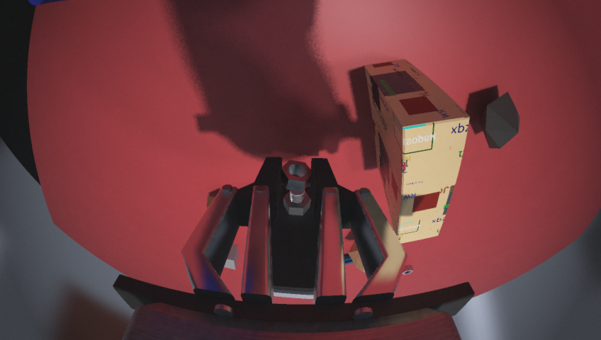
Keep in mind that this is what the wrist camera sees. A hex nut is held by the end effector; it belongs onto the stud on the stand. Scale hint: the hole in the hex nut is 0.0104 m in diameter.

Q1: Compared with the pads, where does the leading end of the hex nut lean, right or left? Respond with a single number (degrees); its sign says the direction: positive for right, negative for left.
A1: -10
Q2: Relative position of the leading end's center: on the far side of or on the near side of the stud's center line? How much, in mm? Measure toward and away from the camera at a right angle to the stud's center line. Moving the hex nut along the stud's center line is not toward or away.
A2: 4 mm to the near side
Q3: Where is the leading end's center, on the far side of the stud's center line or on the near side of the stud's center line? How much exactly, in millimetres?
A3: 4 mm to the near side
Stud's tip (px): [297, 189]
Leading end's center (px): [294, 180]
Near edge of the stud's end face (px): [297, 195]
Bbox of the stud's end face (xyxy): [289, 184, 304, 195]
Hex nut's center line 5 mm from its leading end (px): [296, 174]
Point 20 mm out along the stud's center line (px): [298, 166]
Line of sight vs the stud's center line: 42 degrees
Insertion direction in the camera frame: [-0.03, 0.73, 0.68]
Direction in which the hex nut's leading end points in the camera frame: [-0.21, 0.72, 0.67]
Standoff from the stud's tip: 13 mm
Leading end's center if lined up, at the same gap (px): [297, 175]
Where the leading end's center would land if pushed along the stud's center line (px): [294, 194]
